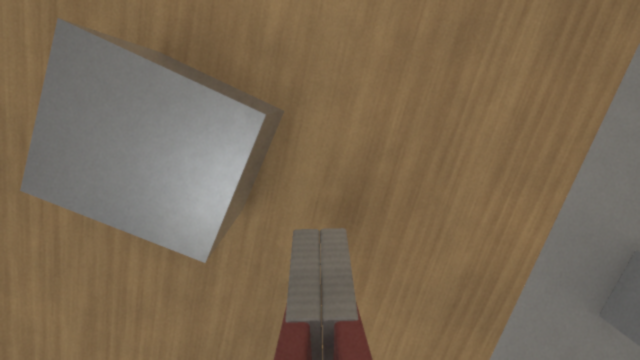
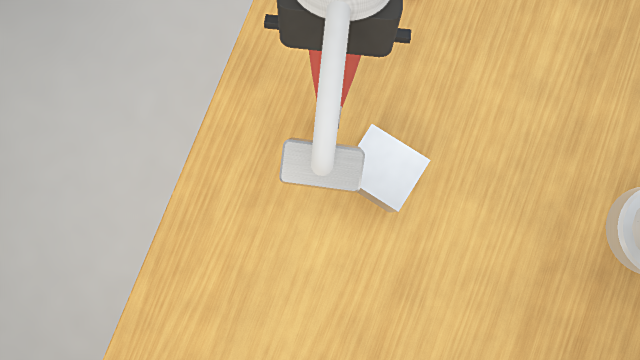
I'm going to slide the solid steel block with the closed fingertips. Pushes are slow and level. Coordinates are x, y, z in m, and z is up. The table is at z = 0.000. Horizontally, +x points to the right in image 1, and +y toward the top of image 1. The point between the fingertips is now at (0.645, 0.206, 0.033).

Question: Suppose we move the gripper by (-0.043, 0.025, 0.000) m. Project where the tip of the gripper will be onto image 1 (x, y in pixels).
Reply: (209, 195)

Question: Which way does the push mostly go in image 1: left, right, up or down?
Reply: left

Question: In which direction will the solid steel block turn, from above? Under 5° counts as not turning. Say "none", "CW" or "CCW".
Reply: CW

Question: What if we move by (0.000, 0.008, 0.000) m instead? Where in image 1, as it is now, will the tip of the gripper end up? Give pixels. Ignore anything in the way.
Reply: (320, 233)

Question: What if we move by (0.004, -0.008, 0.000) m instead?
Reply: (328, 268)

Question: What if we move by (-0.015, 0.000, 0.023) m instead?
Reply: (277, 286)
